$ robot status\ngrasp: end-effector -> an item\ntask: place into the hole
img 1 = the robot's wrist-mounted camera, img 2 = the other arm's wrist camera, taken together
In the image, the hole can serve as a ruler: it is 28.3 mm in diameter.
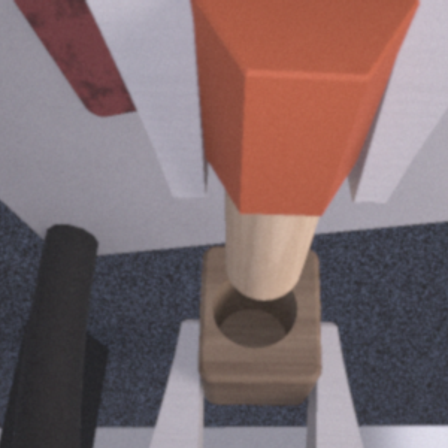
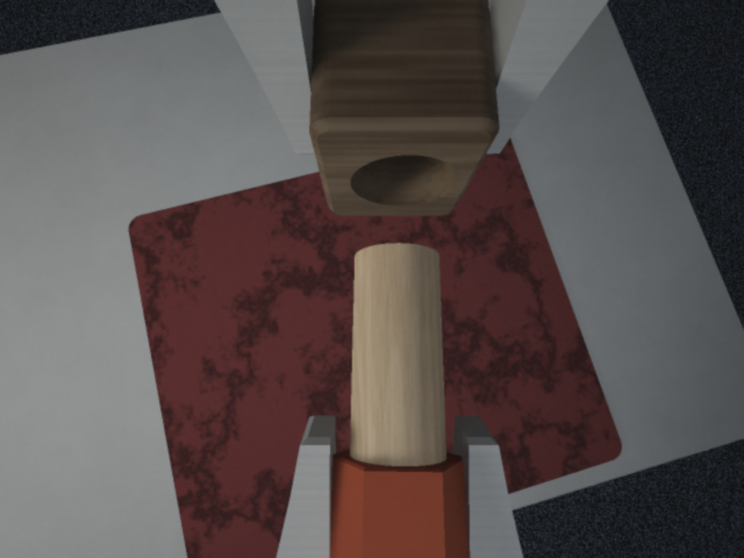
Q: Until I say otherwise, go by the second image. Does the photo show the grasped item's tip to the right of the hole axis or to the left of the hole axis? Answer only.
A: Left
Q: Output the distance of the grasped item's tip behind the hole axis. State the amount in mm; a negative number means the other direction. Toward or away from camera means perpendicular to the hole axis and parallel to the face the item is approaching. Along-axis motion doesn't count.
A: +6
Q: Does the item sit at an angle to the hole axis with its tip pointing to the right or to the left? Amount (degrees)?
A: 1° right
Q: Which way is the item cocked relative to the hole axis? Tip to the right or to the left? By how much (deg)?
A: 1° right
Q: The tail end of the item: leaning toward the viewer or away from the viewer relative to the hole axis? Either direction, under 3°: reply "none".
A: none
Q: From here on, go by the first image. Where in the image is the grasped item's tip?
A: (263, 264)
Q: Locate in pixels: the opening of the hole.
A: (255, 307)
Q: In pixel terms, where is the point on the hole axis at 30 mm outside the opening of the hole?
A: (259, 264)
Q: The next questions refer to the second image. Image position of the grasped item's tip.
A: (396, 257)
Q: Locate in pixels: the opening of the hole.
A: (403, 183)
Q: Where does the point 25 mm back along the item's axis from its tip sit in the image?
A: (397, 352)
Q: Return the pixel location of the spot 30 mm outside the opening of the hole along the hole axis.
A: (406, 296)
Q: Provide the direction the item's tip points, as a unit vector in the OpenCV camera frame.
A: [0.02, -0.97, 0.26]
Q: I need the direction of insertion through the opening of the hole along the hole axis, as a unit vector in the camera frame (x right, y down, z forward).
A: [0.00, -0.98, 0.22]
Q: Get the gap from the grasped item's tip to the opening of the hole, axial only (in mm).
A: 18
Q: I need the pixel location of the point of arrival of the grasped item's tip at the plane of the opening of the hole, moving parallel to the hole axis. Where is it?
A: (395, 193)
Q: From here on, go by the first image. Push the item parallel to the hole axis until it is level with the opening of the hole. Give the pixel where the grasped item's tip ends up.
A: (260, 291)
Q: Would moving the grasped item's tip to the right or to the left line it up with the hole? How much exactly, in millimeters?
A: 1 mm left
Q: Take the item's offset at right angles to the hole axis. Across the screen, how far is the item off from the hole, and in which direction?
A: 1 mm to the right
